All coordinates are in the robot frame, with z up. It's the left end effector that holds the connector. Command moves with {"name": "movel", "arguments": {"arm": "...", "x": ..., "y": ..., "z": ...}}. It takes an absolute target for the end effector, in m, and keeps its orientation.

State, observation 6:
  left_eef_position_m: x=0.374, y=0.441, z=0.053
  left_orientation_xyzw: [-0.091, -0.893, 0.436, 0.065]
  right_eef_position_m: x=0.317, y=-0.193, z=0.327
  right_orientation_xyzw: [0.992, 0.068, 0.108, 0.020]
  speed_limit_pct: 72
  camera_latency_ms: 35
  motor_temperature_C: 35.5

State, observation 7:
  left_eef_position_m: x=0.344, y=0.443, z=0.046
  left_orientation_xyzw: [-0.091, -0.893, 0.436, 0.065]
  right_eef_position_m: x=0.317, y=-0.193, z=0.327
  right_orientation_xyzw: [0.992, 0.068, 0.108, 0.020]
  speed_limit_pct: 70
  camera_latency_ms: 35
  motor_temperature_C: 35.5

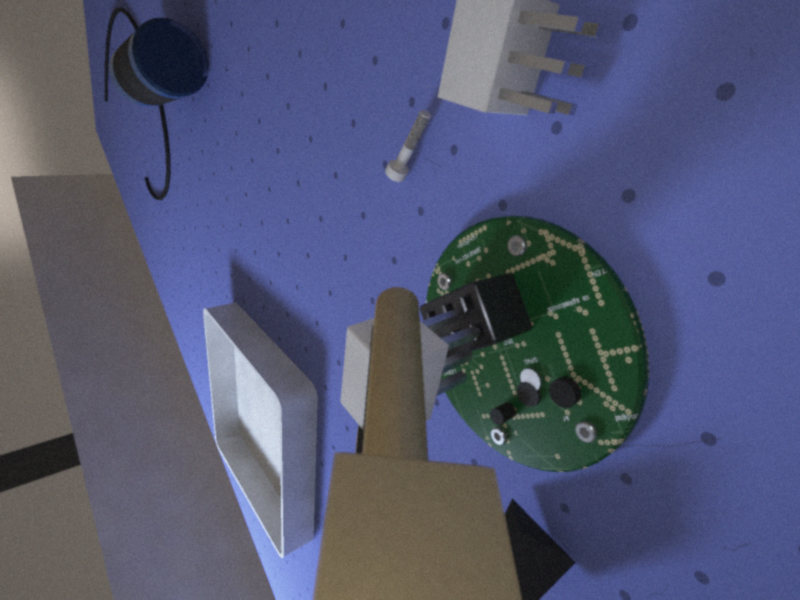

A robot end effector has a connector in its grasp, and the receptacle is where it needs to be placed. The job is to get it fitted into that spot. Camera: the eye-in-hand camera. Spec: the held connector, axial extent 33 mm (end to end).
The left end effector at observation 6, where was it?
x=0.374, y=0.441, z=0.053

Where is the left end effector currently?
x=0.344, y=0.443, z=0.046

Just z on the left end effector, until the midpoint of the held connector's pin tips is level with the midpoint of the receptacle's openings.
{"name": "movel", "arguments": {"arm": "left", "x": 0.344, "y": 0.443, "z": 0.045}}

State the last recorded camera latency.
35 ms
